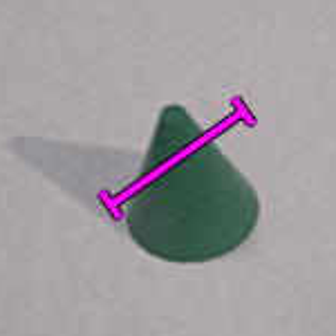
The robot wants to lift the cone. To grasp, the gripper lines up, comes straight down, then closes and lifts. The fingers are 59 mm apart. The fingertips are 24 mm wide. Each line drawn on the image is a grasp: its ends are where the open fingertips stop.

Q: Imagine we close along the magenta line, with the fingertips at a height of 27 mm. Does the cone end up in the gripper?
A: Yes
